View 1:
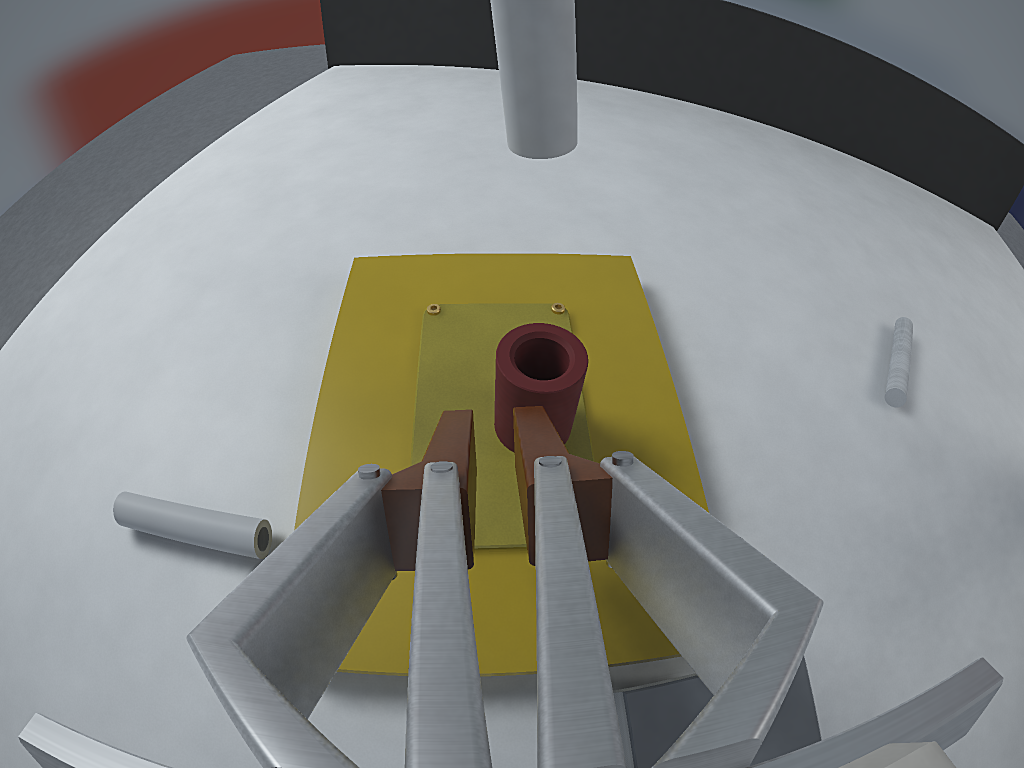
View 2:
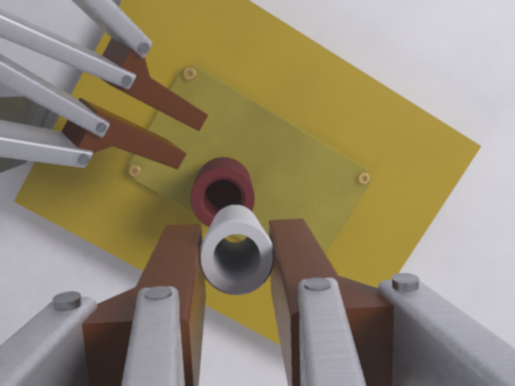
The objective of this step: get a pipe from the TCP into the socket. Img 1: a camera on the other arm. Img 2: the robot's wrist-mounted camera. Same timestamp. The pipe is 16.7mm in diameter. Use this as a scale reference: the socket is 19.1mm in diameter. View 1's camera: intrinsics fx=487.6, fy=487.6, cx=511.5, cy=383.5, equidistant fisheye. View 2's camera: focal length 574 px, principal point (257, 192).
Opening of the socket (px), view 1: (542, 355)
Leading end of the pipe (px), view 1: (542, 141)
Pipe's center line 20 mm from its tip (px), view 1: (537, 65)
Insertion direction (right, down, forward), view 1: [-0.04, 0.61, 0.79]
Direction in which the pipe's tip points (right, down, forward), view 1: [0.09, 0.53, 0.84]
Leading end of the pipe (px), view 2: (235, 227)
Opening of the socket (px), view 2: (222, 199)
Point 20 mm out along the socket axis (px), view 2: (222, 207)
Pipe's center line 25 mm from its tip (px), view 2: (235, 234)
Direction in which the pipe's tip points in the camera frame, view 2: [-0.04, -0.02, 1.00]
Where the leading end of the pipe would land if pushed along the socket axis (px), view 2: (233, 191)
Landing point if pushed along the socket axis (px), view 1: (524, 350)
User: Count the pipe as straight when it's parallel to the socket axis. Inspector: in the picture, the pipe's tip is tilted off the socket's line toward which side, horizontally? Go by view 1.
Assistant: Right
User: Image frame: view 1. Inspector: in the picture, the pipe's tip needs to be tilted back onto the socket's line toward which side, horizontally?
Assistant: Left
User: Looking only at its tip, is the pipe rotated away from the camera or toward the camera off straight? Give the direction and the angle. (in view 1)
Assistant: Away from the camera, 6°
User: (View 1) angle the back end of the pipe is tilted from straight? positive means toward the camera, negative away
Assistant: +6°
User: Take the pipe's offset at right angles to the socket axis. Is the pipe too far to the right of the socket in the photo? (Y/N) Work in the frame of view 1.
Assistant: N
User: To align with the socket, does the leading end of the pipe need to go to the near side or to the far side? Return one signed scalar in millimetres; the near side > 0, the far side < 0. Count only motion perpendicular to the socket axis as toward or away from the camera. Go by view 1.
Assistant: 1.4
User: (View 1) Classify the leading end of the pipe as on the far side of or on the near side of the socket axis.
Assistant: Far side
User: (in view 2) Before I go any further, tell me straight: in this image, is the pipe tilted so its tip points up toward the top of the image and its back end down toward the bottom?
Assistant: No
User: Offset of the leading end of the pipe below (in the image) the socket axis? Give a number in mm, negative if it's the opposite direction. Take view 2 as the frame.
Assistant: -4.0
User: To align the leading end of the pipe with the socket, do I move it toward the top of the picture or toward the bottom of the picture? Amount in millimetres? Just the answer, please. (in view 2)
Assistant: Down, 4.0 mm
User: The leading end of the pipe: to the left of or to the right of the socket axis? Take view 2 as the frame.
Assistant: Right
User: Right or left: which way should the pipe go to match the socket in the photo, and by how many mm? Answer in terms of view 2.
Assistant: Left, 5.3 mm
